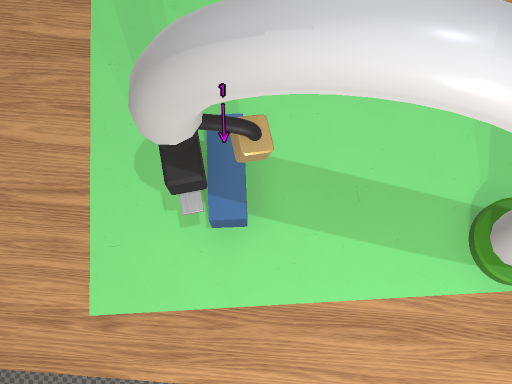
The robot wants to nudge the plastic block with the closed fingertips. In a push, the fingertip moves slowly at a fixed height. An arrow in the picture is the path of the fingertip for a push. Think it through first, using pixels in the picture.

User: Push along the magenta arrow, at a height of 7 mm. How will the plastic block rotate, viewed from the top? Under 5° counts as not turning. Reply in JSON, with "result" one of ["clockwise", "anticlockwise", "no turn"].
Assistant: Center of mass: (227, 171)
Path: (223, 104) to (224, 140)
Looking along the push, its line passes 3 mm right of the center of mass.
That leaves almost no lever to turn it.
Answer: {"result": "no turn"}
